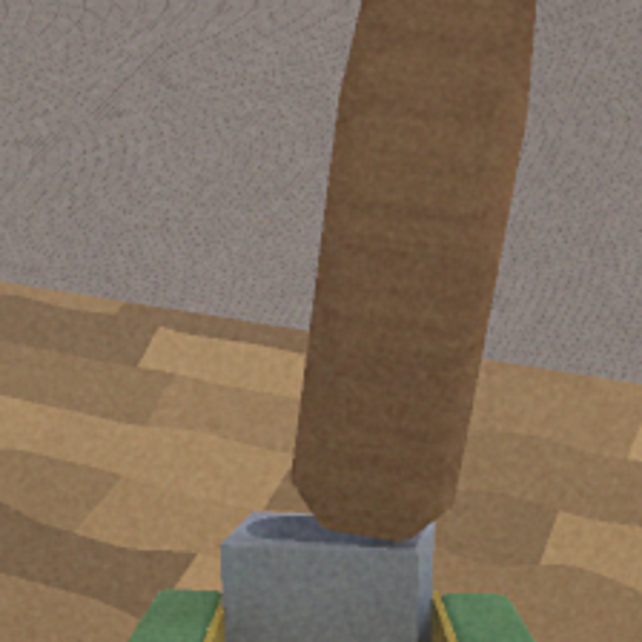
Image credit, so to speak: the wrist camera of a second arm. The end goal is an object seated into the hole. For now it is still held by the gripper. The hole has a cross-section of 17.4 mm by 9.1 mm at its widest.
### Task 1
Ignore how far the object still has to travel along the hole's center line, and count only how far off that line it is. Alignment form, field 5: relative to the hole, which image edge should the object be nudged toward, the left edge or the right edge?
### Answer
Left edge
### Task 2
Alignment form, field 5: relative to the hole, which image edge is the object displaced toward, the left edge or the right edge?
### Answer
Right edge
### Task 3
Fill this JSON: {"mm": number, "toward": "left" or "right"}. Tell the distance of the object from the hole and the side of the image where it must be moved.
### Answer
{"mm": 3.7, "toward": "left"}
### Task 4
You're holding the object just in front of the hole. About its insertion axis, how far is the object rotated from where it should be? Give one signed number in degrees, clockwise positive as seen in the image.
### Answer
-6°
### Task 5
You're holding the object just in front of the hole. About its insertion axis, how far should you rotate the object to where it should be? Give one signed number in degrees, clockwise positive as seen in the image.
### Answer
+6°
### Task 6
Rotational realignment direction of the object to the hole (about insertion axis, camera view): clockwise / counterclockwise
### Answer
clockwise
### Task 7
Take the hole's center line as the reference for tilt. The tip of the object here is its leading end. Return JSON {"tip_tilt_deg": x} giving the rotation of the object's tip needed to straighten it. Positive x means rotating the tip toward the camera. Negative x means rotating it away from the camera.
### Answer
{"tip_tilt_deg": 6}
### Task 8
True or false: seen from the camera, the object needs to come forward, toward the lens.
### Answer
False
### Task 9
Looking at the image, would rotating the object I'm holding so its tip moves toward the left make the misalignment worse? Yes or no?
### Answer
Yes
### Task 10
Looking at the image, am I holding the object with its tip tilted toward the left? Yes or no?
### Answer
Yes
